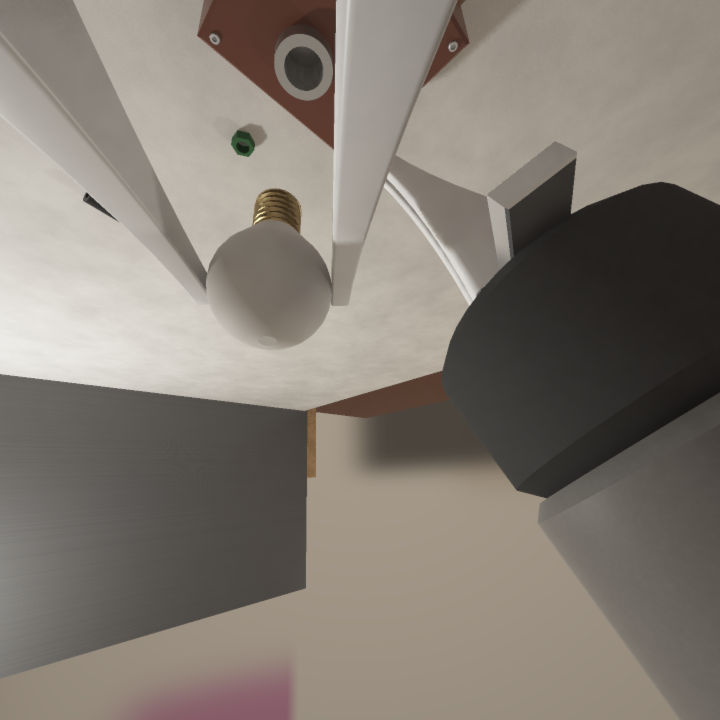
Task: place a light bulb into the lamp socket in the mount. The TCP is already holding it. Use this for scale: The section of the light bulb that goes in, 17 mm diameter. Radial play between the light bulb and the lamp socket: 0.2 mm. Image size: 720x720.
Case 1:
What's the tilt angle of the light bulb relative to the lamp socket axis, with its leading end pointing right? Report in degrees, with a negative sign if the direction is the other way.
1

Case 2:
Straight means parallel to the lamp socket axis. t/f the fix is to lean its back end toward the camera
false

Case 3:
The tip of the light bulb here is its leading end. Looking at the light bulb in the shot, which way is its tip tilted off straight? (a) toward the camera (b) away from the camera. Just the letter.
b

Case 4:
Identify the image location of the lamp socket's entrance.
(304, 69)

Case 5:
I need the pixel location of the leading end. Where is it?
(278, 207)

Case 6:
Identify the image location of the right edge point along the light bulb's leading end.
(299, 210)

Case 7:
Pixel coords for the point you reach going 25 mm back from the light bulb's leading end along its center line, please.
(274, 257)

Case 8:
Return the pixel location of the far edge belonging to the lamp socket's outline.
(302, 90)

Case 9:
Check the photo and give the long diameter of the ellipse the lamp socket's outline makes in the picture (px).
46

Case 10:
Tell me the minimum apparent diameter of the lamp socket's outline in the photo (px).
38

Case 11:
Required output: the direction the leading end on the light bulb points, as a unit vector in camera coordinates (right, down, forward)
[-0.06, -0.88, 0.47]

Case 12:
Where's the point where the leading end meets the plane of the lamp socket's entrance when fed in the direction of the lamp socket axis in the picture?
(285, 69)
